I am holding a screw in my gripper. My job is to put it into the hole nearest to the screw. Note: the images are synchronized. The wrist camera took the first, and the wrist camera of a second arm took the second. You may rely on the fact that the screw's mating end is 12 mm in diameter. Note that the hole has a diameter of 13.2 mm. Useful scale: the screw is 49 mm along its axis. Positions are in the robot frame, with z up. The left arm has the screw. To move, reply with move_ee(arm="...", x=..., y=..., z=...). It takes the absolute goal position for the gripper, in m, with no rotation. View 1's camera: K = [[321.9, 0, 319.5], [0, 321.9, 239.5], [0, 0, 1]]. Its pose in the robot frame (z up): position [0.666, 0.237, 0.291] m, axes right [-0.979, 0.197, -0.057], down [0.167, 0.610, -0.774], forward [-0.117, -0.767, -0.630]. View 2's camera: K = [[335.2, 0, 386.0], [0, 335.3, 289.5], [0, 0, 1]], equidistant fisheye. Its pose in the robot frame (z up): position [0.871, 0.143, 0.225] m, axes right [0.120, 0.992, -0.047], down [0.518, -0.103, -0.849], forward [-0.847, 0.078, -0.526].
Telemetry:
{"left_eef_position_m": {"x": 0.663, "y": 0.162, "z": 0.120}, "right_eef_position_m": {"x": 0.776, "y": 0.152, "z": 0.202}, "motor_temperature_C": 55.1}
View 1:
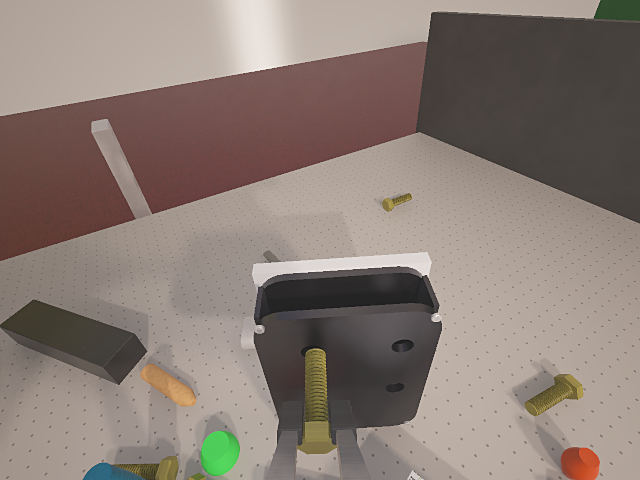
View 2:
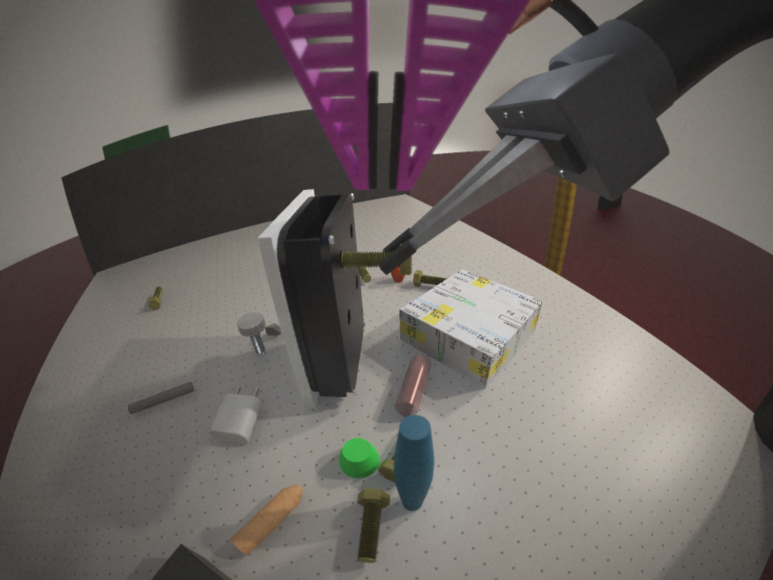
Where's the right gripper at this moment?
{"x": 0.776, "y": 0.152, "z": 0.202}
